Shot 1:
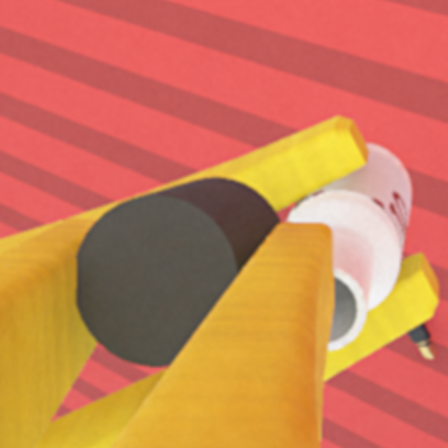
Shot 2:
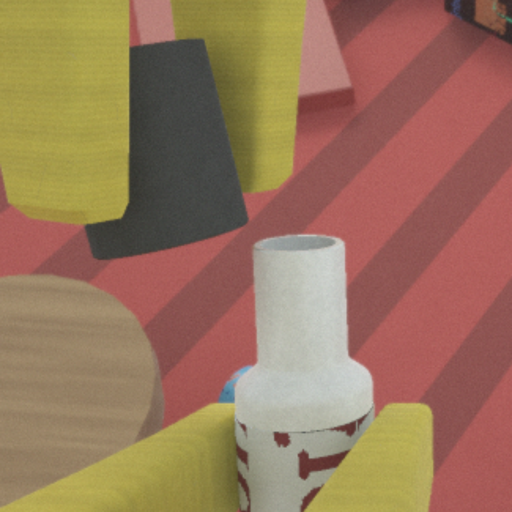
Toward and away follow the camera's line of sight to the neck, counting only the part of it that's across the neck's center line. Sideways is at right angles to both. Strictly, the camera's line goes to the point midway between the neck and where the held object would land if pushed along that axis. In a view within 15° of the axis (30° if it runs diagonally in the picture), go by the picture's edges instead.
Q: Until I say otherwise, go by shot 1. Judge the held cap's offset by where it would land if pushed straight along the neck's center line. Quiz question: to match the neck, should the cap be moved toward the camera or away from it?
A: Away from it

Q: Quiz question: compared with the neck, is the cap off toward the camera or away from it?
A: Toward it

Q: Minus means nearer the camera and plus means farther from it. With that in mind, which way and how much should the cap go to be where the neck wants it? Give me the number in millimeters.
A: +2 mm

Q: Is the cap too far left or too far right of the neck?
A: left

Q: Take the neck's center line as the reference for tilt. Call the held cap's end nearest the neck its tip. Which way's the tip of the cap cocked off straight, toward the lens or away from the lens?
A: Away

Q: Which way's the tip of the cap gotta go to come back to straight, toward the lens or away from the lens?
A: Toward

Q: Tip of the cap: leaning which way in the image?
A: Right
